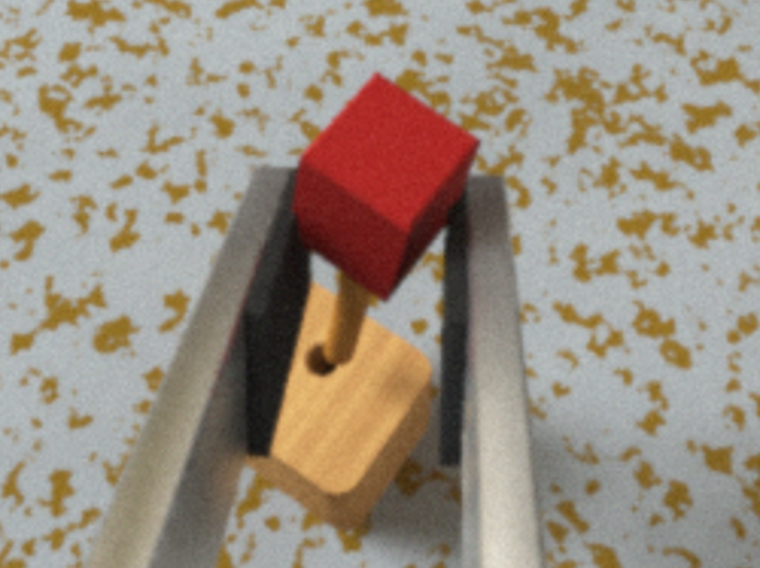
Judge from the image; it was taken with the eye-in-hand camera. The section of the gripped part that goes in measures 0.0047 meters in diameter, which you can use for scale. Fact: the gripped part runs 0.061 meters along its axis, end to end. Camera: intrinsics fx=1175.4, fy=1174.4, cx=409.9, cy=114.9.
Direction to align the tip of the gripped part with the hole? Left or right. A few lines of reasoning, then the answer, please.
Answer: Bottom at (339, 350), hole at (323, 359)
Gap along the axis ≈ 8.5 mm
Pushed straight in, it lands at (342, 370)
Its miss has a component of 16.9 px right
Scale that way ≈ 6.41 px/mm
Offset = 16.9 / 6.41 = 2.6 mm
Answer: left
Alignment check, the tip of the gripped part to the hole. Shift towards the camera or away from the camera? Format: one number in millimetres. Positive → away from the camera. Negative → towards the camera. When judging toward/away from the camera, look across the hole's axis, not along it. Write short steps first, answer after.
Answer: Bottom at (339, 350), hole at (323, 359)
Gap along the axis ≈ 8.5 mm
Pushed straight in, it lands at (342, 370)
Its miss has a component of 14.1 px towards the camera
Scale that way ≈ 6.09 px/mm
Offset = 14.1 / 6.09 = 2.3 mm
Answer: 2.3
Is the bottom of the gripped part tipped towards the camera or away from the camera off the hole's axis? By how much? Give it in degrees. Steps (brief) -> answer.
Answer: Bottom at (339, 350)
50 mm back along its center line: (379, 196)
If it were straight, that would be at (316, 192)
The difference has a component of 12.0 px towards the camera
At about 7.71 px/mm, that's 12.0 / 7.71 = 1.6 mm
Its upper end leans asin(1.6 / 50) = 2° that way, so its bottom points away from the camera
Answer: 2° away
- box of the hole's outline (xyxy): [307, 344, 339, 375]
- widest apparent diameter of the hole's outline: 33 px
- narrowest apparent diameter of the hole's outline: 30 px
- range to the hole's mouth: 18.9 cm
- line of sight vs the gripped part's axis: 21°
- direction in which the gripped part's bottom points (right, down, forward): [-0.14, 0.52, 0.84]
